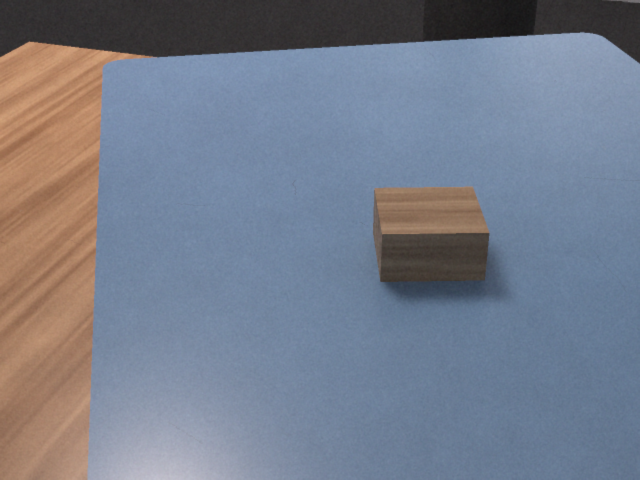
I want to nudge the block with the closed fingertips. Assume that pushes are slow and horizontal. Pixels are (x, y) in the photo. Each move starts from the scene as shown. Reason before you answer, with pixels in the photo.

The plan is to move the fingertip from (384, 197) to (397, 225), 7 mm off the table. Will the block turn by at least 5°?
Center of mass: (428, 232)
Looking along the push, its line passes 8 mm right of the center of mass.
Pushing on the right turns it counterclockwise.
Answer: Yes.

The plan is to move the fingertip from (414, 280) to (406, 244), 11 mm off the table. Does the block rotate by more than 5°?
Center of mass: (428, 232)
Looking along the push, its line passes 9 mm left of the center of mass.
Pushing on the left turns it clockwise.
Answer: Yes.

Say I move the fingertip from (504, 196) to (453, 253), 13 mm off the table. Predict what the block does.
Center of mass: (428, 232)
Looking along the push, its line passes 16 mm left of the center of mass.
Pushing on the left turns it clockwise.
Answer: It slides, and turns clockwise by about 25° (seen from above).

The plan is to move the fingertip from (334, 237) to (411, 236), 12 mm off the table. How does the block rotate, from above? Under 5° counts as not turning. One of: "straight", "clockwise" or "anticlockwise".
Center of mass: (428, 232)
Looking along the push, its line passes 7 mm right of the center of mass.
Pushing on the right turns it counterclockwise.
Answer: anticlockwise

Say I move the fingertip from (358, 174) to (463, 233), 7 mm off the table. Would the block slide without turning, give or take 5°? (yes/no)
Center of mass: (428, 232)
Looking along the push, its line passes 15 mm left of the center of mass.
Pushing on the left turns it clockwise.
Answer: no
